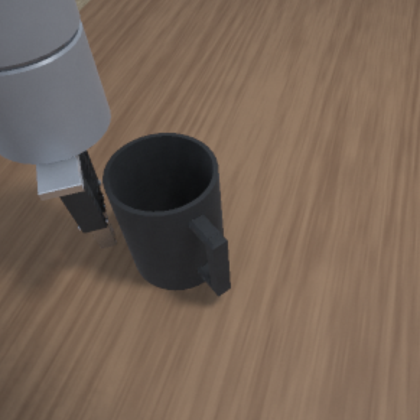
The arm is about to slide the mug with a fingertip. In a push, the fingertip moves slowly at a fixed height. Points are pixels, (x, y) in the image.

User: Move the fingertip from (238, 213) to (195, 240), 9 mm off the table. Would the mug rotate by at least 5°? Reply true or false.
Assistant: false

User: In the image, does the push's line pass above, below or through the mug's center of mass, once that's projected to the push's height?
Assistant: Through it
